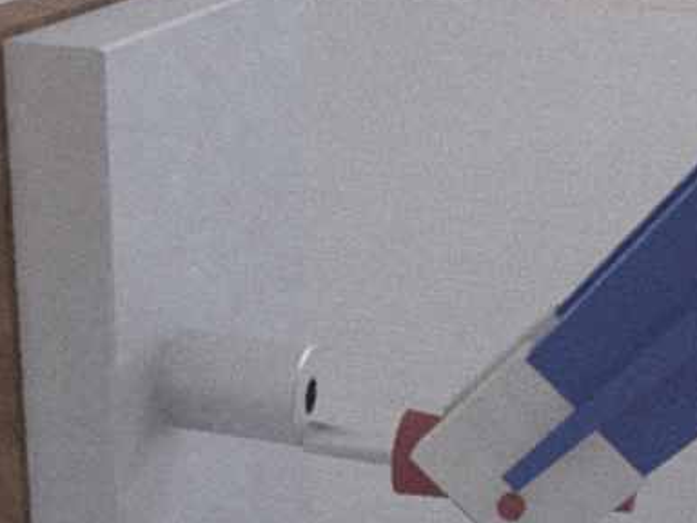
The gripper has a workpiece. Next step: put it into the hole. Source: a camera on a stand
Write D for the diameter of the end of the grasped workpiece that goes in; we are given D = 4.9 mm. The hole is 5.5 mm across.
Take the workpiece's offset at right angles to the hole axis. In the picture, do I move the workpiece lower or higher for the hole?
Move it higher in the picture.
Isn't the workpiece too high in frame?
No
